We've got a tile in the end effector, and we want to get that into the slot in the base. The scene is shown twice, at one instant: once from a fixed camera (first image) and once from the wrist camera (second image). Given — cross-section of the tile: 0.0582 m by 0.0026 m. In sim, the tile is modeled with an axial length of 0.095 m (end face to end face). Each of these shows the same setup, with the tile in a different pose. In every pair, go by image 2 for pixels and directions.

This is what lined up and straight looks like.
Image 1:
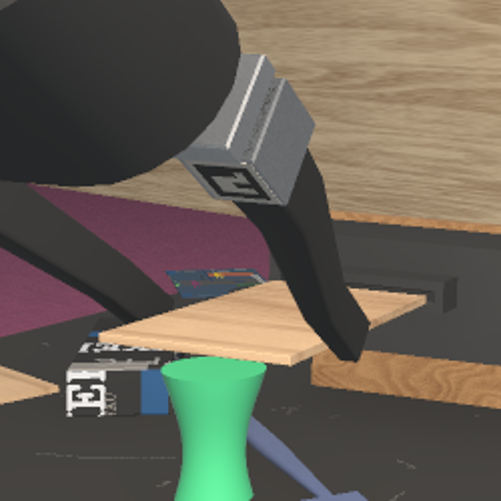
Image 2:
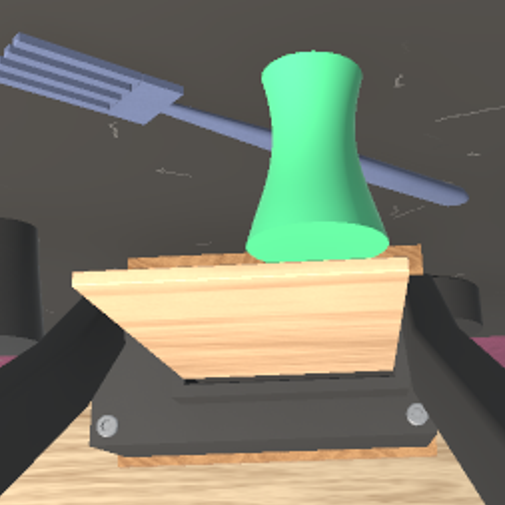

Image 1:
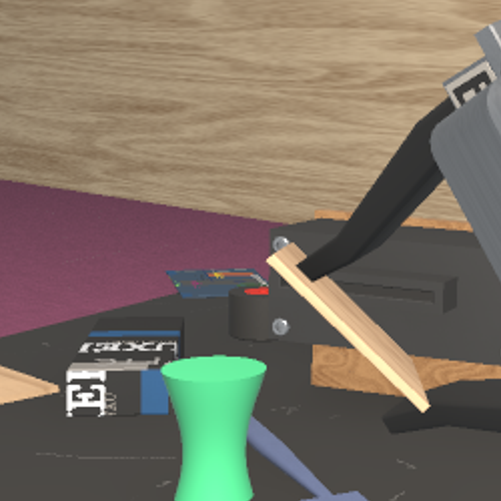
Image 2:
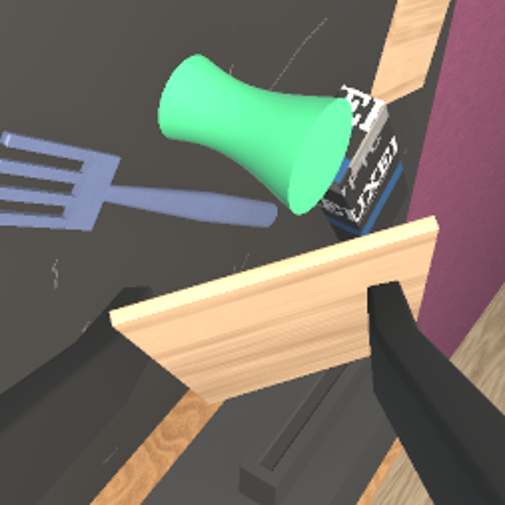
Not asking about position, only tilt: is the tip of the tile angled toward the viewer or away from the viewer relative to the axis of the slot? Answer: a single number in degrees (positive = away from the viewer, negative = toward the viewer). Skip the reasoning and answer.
+26
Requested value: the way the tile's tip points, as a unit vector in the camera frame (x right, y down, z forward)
[0.06, 0.35, 0.93]
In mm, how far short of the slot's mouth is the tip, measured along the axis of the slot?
7.4 mm

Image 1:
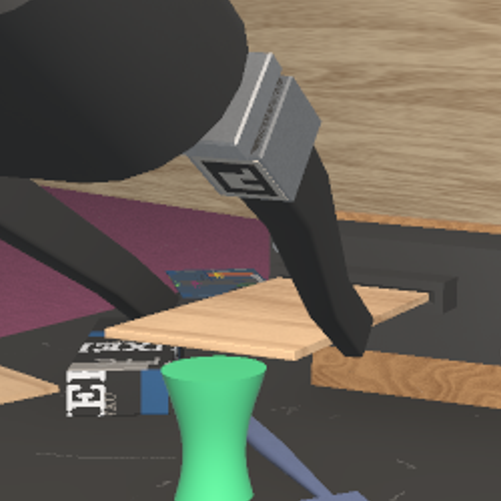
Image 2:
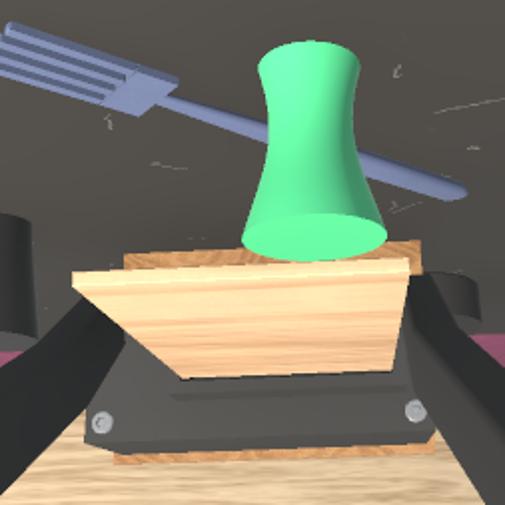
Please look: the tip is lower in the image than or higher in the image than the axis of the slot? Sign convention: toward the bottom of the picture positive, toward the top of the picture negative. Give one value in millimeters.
+0.4
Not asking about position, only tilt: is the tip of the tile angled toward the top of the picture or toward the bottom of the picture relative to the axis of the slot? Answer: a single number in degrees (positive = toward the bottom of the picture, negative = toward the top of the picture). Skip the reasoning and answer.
0
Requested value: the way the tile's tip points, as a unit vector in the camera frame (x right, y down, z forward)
[0.05, 0.35, 0.94]
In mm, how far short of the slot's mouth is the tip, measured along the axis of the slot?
1.3 mm

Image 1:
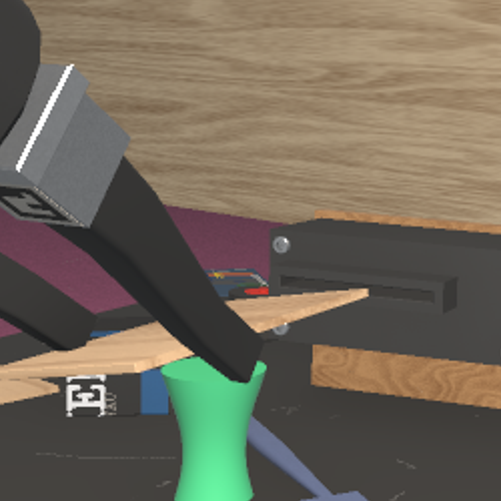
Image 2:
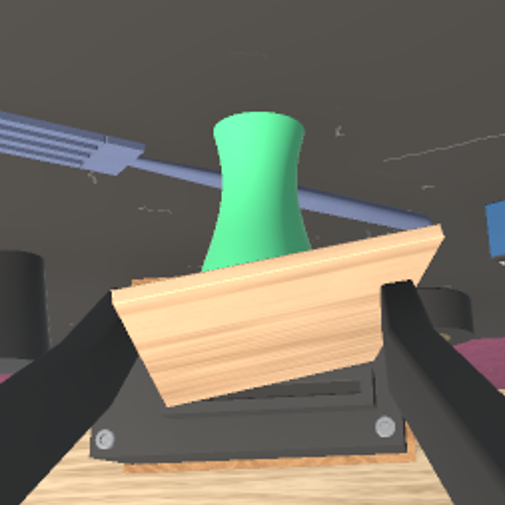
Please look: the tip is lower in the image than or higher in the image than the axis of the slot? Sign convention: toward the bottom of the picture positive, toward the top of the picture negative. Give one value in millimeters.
+0.7
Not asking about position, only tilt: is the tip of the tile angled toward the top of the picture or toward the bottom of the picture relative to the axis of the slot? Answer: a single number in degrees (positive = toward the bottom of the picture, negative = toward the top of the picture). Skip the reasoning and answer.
+3
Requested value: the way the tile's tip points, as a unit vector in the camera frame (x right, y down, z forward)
[-0.07, 0.39, 0.92]
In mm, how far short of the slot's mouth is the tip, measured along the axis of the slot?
27.8 mm
